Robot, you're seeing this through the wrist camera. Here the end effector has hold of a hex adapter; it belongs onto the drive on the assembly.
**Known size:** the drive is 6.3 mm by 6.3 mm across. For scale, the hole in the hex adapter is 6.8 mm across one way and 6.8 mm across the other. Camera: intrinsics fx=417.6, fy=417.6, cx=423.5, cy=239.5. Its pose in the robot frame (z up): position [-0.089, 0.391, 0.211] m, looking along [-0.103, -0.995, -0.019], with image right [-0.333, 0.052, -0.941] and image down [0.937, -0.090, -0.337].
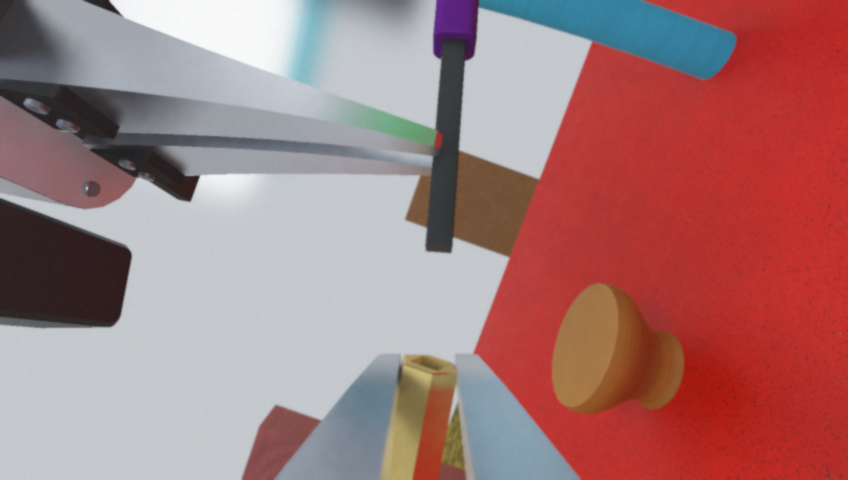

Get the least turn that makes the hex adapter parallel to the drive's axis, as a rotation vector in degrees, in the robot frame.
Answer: [3, 5, 16]
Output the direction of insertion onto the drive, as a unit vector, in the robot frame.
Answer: [-0.95, -0.18, 0.24]
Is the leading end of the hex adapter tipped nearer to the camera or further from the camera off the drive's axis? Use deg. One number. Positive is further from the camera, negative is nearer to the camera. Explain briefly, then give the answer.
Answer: If it were straight, the hex adapter would be seen about 90° from end-on
It's seen about 106° from end-on
Its rear end leans 106 - 90 = 16° further from the camera, so its leading end points nearer to the camera
=> -16
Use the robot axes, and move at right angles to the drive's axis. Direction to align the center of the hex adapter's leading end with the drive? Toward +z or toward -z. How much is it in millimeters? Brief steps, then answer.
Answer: Move to the right ≈ 0.0 mm, along [-0.26, 0.08, -0.96]
Move further from the camera ≈ 1.8 mm, along [0.15, -0.98, -0.12]
z: 0.0 × -0.96 + 1.8 × -0.12 = -0.2 mm
=> -z, 0.2 mm
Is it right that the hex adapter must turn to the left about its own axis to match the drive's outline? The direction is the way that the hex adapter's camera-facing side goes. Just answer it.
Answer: No
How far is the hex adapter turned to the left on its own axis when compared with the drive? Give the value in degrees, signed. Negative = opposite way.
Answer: 23
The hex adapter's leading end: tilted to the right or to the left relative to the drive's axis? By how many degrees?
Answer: Right, 6°
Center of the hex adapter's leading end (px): [430, 363]
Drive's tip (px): [438, 249]
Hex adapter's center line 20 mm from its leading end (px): [412, 453]
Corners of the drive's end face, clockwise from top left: [425, 244], [452, 246], [451, 253], [425, 251]
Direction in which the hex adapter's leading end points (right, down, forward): [0.19, -0.98, -0.01]
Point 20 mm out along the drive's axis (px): [432, 335]
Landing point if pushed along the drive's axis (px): [438, 247]
